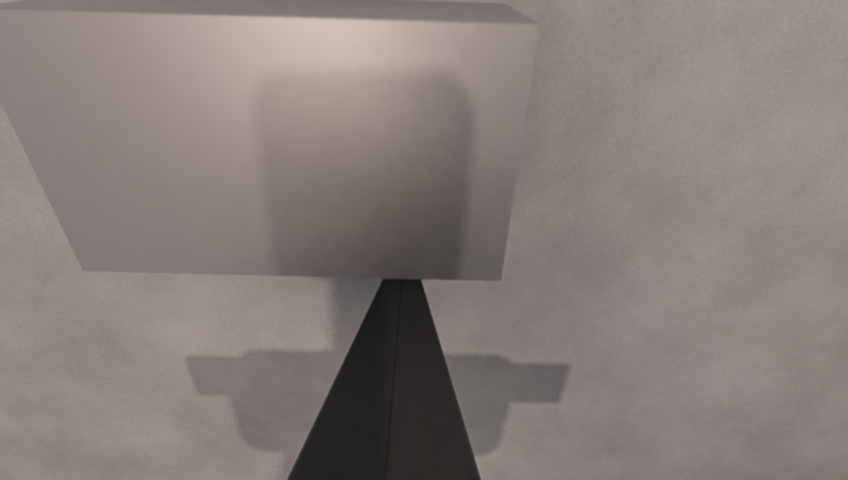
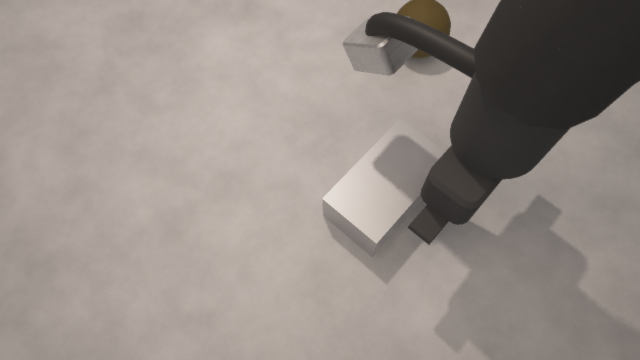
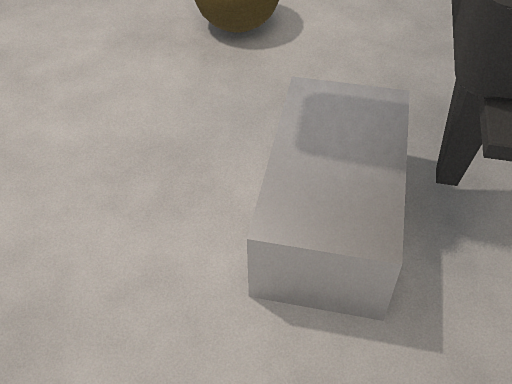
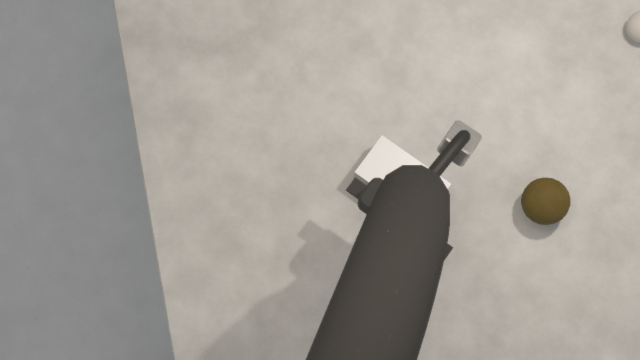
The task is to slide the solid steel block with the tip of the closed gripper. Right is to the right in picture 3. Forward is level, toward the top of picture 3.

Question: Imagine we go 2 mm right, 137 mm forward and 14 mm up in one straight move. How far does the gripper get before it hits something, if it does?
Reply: All the way
